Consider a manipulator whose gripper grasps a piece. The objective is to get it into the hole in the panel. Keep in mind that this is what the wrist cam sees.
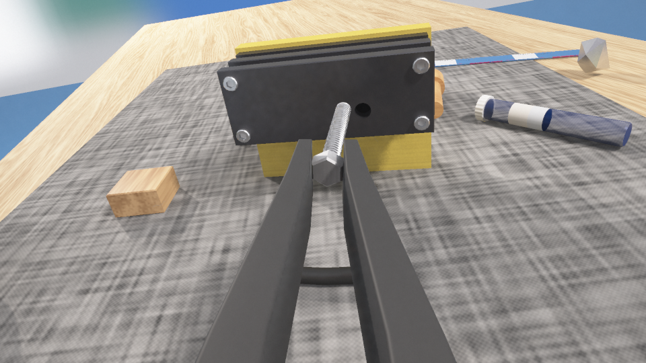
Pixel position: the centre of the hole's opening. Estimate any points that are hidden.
(362, 110)

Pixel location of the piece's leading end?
(343, 109)

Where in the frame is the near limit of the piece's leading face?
(344, 102)

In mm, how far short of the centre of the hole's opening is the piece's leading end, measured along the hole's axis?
22.3 mm

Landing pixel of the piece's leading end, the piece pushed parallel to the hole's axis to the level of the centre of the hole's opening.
(347, 90)

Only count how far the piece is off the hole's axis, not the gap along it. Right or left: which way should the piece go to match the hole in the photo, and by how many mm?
Right, 7.9 mm

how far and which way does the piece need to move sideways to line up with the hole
7.9 mm right

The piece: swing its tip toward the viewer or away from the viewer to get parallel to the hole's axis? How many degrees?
4° away

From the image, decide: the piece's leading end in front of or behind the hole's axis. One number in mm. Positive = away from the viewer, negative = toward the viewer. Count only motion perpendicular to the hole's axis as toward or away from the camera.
-8.3
